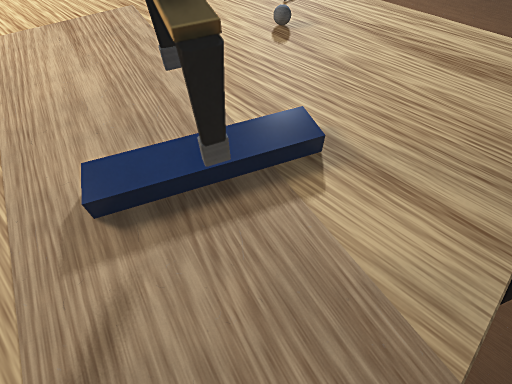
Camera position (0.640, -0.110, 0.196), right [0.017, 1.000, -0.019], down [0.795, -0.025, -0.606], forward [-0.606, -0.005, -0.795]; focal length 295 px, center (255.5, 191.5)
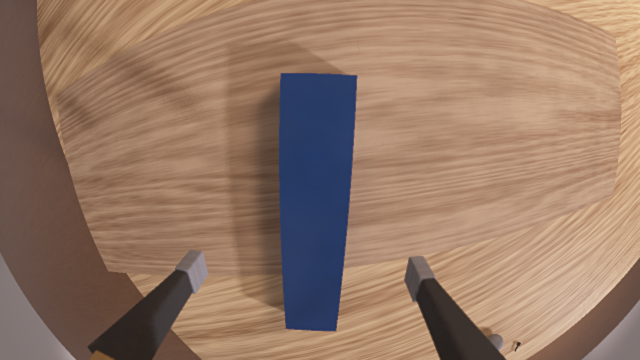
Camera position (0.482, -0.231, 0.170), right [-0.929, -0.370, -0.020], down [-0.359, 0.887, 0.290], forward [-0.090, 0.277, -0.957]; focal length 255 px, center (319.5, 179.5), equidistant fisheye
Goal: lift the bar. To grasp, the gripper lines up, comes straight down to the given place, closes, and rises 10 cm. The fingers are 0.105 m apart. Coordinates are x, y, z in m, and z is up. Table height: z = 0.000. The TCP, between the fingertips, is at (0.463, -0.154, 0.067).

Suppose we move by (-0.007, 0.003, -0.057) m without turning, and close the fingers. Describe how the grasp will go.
It's held firmly, and lifts cleanly.
